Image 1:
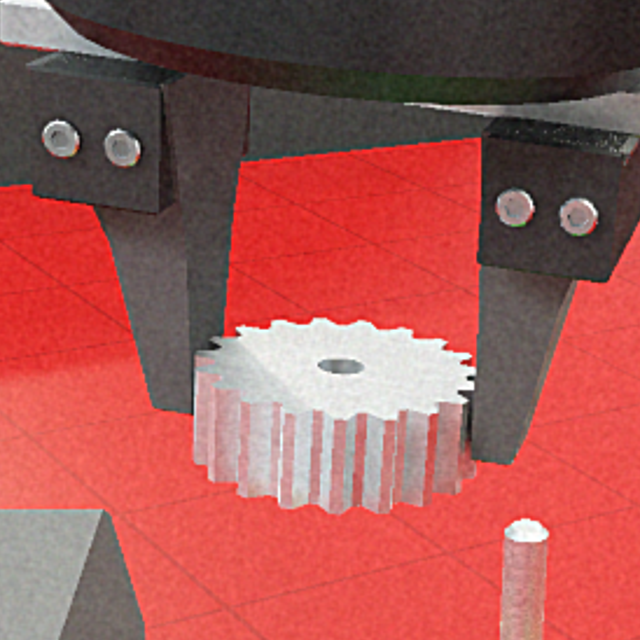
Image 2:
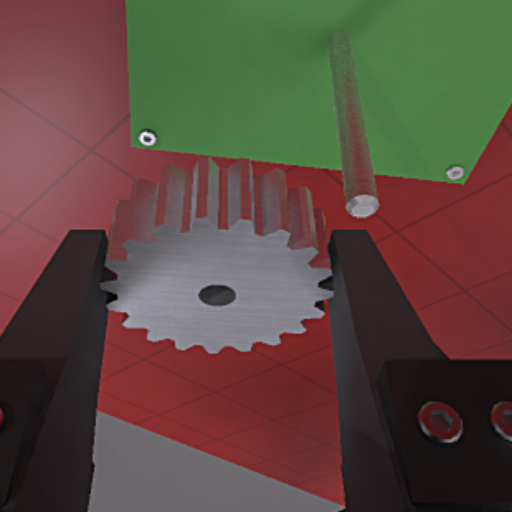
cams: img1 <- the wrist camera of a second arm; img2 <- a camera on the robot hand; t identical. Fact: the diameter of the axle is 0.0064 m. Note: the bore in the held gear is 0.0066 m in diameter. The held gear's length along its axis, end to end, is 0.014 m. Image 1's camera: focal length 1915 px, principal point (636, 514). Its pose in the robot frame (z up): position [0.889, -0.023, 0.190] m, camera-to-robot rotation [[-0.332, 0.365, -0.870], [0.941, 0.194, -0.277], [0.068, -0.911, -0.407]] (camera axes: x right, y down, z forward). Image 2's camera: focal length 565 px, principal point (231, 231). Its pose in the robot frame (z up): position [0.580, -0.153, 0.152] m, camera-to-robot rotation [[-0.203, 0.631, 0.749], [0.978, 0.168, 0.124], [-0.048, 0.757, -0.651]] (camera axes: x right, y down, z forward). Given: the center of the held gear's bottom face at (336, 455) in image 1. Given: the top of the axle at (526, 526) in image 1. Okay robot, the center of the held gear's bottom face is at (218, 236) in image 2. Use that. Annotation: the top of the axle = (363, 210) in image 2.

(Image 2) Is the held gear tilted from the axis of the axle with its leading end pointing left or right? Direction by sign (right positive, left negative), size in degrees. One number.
-2.8

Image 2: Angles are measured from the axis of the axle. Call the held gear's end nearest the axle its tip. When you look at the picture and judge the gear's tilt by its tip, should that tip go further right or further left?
The tip should go further right.

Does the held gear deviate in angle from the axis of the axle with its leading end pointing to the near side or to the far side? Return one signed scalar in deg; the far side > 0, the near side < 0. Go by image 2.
0.2
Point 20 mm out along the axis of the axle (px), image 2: (374, 294)
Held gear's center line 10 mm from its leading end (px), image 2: (217, 278)
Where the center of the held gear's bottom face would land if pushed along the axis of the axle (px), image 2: (221, 206)
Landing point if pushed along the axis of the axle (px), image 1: (336, 504)
